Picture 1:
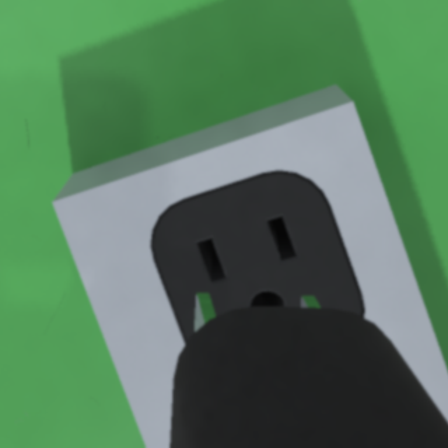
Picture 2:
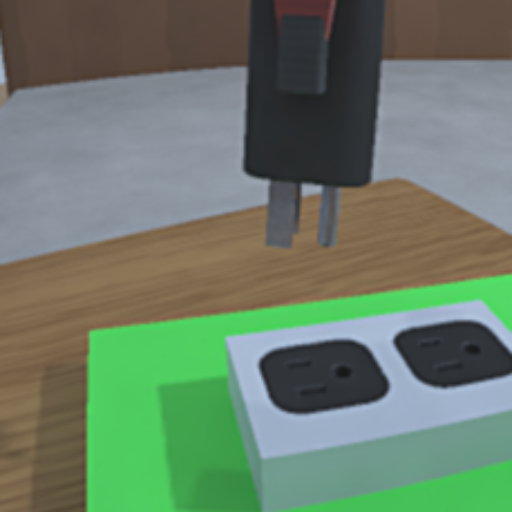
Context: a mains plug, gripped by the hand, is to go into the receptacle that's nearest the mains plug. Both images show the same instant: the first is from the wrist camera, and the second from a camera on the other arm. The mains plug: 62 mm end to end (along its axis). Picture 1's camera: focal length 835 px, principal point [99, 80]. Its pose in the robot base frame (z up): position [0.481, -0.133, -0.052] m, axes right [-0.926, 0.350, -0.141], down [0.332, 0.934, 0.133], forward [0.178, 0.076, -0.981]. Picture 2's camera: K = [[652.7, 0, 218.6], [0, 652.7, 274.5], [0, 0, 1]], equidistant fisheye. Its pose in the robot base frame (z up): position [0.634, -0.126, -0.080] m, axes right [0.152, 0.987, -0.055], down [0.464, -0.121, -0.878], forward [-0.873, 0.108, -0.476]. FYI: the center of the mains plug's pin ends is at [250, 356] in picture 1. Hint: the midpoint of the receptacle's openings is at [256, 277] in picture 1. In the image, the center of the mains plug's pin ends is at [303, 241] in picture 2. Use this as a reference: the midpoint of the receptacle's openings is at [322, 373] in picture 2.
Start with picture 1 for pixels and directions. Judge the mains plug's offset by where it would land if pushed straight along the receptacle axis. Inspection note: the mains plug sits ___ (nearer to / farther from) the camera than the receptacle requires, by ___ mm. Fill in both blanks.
Nearer to, 6 mm
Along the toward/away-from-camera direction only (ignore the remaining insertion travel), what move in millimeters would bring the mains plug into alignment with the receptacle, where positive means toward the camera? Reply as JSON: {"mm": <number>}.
{"mm": -6}
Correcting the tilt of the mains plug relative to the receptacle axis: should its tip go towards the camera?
no
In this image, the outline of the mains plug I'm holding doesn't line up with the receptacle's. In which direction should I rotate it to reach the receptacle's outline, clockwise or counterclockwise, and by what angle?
Counterclockwise, 22.6°.
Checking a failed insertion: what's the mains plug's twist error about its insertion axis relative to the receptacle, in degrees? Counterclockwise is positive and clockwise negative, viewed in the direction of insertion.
-22.6°
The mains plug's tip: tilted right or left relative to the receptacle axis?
left
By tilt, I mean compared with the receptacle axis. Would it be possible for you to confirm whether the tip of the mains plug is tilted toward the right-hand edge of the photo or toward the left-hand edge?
It is tilted toward the left-hand edge.
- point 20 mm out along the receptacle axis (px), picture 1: [262, 326]
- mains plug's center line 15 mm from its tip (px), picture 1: [276, 430]
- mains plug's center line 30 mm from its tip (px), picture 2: [311, 120]
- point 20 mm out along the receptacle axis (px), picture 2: [325, 313]
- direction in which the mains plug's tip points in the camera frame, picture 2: [-0.04, 0.93, 0.36]
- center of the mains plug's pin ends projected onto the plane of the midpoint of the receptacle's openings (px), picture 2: [301, 378]
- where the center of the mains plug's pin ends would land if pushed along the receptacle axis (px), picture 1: [241, 243]
